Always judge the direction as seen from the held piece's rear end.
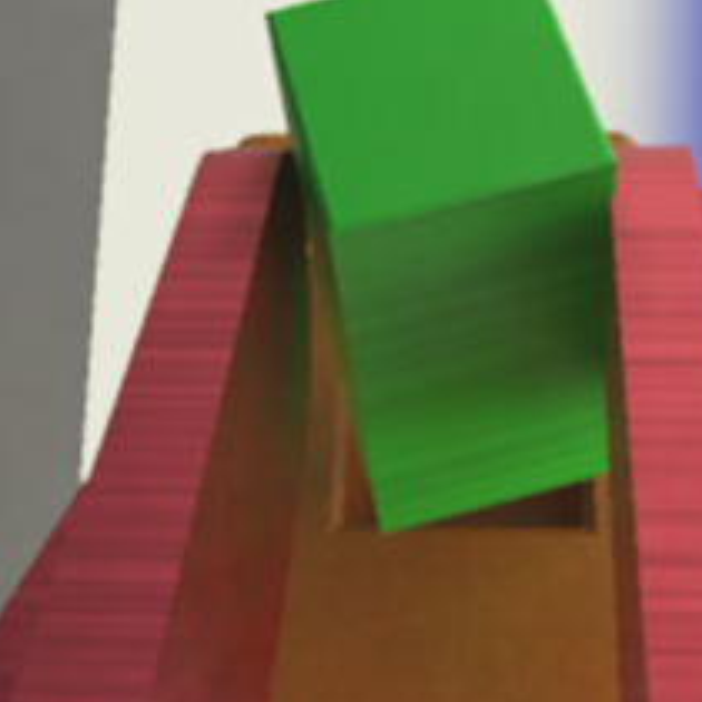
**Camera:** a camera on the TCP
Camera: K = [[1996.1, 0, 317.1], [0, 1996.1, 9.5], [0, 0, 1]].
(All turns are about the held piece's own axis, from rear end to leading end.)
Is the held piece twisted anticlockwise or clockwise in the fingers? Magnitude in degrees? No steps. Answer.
17° anticlockwise
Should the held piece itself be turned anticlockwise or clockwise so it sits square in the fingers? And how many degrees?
17° clockwise
